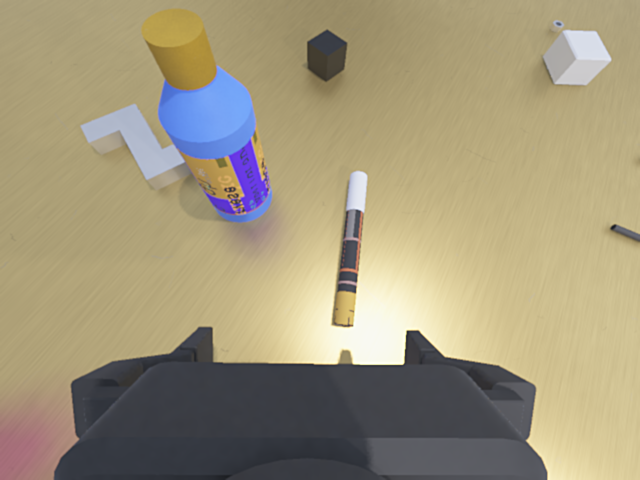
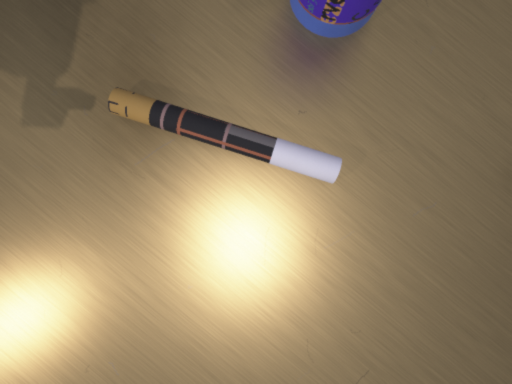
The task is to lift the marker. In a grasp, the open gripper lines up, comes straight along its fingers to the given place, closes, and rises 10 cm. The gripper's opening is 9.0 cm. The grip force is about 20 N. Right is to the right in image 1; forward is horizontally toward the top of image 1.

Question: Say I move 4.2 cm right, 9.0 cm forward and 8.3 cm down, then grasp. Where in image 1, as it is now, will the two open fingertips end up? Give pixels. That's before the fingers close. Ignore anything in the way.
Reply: (308, 236) and (411, 239)

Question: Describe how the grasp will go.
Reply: It's held firmly, and lifts cleanly.

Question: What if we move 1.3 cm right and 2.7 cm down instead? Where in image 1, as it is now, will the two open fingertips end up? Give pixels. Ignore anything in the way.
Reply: (252, 346) and (412, 348)

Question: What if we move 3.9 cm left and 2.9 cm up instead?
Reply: (83, 341) and (326, 344)

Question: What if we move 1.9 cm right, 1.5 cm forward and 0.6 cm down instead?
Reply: (259, 314) and (434, 317)

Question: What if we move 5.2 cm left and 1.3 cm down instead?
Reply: (118, 345) and (296, 347)

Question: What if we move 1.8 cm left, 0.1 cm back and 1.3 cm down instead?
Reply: (185, 347) and (362, 349)

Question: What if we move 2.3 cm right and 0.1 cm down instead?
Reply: (262, 345) and (450, 347)

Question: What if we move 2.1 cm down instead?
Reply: (225, 346) and (392, 348)

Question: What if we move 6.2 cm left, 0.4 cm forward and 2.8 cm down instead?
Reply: (117, 338) and (279, 340)
